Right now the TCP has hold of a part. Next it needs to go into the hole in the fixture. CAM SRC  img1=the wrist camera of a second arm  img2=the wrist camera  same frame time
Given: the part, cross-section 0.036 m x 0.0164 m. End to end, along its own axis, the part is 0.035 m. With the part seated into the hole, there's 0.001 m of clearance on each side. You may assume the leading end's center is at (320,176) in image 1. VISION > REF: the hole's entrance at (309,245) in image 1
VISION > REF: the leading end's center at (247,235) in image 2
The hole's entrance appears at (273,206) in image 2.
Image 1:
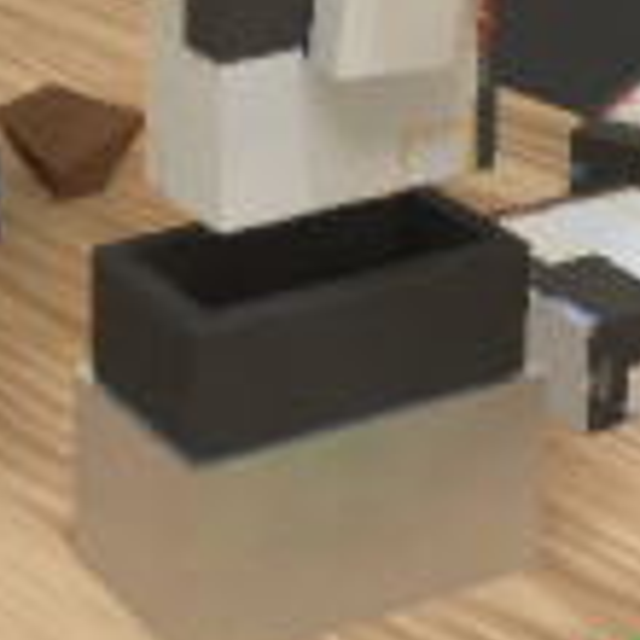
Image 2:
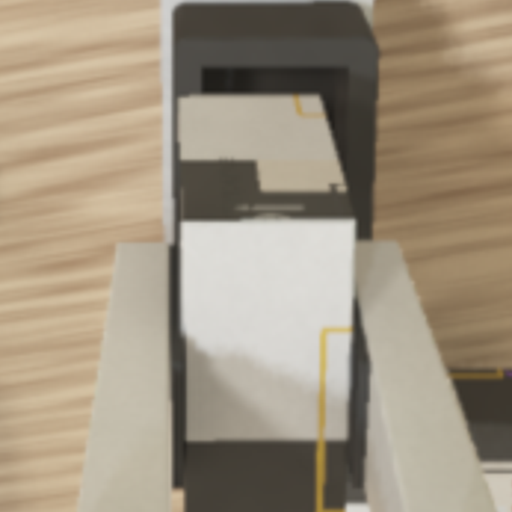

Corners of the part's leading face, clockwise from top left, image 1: (146,183), (411,122), (495,169), (220,235)
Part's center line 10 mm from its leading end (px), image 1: (322,93)
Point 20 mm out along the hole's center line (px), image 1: (311,84)
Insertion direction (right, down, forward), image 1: [0.03, 0.93, 0.36]
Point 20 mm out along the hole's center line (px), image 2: (285,279)
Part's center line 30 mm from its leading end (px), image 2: (263,365)
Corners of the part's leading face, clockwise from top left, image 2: (179,96), (318,95), (312,366), (181,366)
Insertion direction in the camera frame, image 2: [0.01, -0.29, 0.96]
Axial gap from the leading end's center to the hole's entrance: 10 mm
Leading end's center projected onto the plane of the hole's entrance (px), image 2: (243,199)
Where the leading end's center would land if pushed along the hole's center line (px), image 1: (319,259)
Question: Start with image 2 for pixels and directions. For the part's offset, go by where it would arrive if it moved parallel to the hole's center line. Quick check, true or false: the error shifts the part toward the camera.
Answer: True
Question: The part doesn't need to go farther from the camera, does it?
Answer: Yes, it does.
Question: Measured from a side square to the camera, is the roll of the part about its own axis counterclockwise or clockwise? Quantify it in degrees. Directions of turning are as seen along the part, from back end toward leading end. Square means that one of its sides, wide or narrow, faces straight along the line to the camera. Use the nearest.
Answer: Clockwise, 6.7°
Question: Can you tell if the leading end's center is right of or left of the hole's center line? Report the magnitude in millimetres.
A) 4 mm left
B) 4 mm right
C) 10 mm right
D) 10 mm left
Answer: A
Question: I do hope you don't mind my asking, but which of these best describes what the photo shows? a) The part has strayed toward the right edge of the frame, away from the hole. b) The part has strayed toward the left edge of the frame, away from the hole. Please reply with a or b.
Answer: b
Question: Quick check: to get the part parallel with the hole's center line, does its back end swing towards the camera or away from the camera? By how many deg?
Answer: 0.0°
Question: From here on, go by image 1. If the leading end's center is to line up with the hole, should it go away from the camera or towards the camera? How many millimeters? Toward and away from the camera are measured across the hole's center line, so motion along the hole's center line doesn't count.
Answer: Away, 4 mm
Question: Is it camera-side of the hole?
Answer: Yes.
